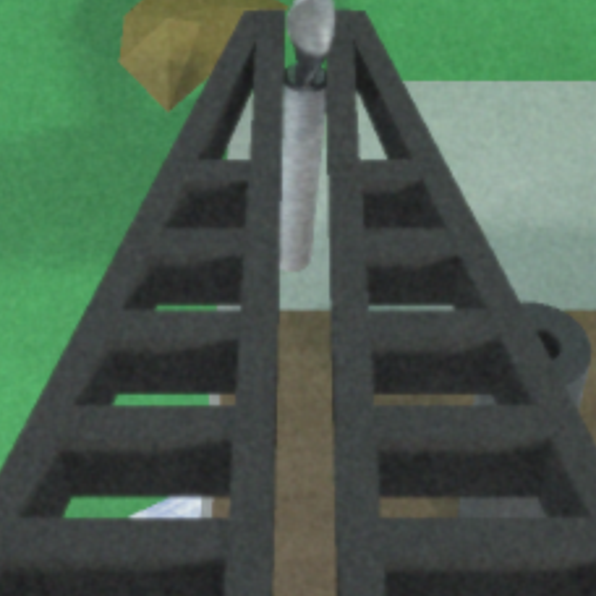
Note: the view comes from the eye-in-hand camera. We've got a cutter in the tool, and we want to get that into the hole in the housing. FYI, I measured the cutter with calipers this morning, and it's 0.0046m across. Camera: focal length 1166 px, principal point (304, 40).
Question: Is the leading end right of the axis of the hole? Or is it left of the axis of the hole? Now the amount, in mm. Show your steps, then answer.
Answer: Leading end at (291, 258), hole at (537, 343)
Gap along the axis ≈ 8.2 mm
Pushed straight in, it lands at (291, 306)
Its miss has a component of 247.9 px left
Scale that way ≈ 8.79 px/mm
Offset = 247.9 / 8.79 = 28.2 mm
Answer: 28.2 mm left
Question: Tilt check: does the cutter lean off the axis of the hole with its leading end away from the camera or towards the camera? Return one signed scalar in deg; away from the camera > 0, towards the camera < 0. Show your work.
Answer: If it were straight, the cutter would be seen about 42° from end-on
It's seen about 39° from end-on
Its back end leans 42 - 39 = 3° towards the camera, so its leading end points away from the camera
Answer: 3
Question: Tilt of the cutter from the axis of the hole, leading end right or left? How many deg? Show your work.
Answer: Leading end at (291, 258)
30 mm back along its center line: (307, 56)
If it were straight, that would be at (288, 46)
The difference has a component of 20.4 px right
At about 10.34 px/mm, that's 20.4 / 10.34 = 2.0 mm
Its back end leans asin(2.0 / 30) = 4° that way, so its leading end points left
Answer: 4° left
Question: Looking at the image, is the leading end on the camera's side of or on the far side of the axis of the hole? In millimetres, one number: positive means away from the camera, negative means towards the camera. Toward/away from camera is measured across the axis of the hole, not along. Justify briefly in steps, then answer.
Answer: Leading end at (291, 258), hole at (537, 343)
Gap along the axis ≈ 8.2 mm
Pushed straight in, it lands at (291, 306)
Its miss has a component of 10.0 px away from the camera
Scale that way ≈ 6.94 px/mm
Offset = 10.0 / 6.94 = 1.4 mm
Answer: 1.4
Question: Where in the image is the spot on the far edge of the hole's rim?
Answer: (536, 325)
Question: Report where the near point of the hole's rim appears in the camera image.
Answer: (537, 363)
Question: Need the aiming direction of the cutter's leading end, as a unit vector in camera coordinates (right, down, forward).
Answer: [-0.06, 0.76, 0.64]
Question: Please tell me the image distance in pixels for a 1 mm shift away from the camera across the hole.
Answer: 7.1
